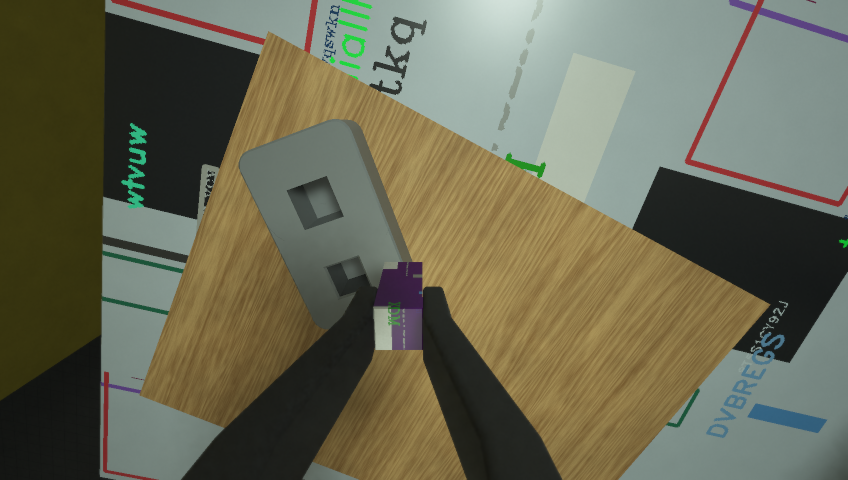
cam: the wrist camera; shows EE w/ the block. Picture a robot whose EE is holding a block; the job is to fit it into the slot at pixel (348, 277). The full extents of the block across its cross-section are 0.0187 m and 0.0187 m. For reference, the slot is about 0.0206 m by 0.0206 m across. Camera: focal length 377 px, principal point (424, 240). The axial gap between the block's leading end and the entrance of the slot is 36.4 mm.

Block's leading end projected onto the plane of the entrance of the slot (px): (406, 254)
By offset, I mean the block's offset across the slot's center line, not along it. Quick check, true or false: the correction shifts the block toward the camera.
False
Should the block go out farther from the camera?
Yes
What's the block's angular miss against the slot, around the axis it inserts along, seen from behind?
19 degrees clockwise
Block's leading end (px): (403, 279)
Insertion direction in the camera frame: [0.00, -0.30, 0.96]
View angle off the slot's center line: 25°
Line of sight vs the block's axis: 24°
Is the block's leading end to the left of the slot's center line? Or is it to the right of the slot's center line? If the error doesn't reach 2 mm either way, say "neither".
Right
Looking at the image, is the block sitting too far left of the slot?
No
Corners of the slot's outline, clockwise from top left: (326, 268), (357, 257), (370, 287), (339, 297)
